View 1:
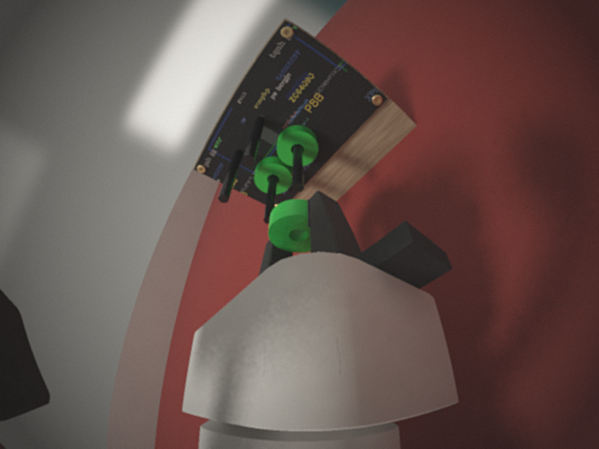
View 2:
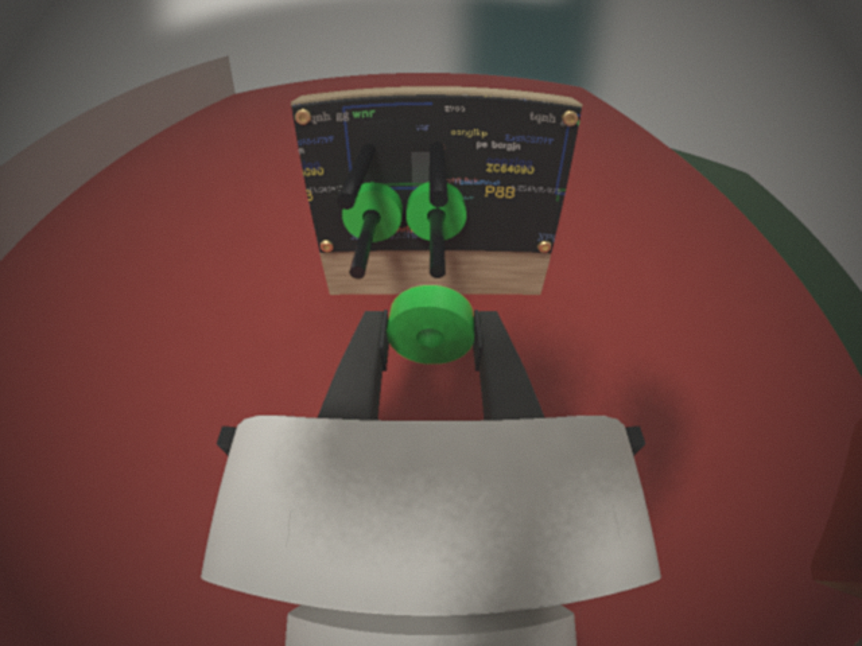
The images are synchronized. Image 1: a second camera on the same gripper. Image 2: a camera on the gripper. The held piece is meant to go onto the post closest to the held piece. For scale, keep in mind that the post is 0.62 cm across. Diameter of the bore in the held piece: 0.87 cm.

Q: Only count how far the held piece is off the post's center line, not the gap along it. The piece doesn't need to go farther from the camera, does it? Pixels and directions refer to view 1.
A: No, it doesn't.
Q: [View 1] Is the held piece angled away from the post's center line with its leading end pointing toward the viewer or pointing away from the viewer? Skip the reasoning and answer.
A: Toward
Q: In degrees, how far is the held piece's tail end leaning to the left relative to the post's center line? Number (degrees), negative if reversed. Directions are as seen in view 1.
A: 2
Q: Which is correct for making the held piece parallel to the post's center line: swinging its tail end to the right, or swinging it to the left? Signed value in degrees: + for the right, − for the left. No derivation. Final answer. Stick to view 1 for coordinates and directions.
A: 2
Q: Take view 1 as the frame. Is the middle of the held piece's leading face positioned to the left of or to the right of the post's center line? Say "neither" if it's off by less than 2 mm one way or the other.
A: neither
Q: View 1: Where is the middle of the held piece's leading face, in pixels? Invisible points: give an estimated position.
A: (298, 219)
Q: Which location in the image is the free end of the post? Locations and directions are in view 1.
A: (298, 187)
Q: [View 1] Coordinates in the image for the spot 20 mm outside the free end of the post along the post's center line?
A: (298, 214)
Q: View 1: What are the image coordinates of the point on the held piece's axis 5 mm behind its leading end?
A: (298, 227)
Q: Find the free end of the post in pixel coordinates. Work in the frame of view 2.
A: (437, 272)
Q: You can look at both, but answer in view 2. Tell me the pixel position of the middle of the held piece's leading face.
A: (431, 316)
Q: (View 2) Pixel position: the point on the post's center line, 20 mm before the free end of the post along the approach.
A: (438, 310)
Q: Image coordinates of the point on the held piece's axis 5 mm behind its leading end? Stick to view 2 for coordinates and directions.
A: (431, 327)
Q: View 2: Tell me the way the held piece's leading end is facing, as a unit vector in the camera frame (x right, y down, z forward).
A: [0.06, -0.73, 0.68]
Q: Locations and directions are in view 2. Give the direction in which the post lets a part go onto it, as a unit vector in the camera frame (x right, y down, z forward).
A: [0.00, -0.73, 0.69]
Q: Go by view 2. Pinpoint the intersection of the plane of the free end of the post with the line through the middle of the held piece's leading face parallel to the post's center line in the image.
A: (431, 275)
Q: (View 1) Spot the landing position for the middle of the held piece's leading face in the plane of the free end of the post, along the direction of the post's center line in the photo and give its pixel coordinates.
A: (298, 191)
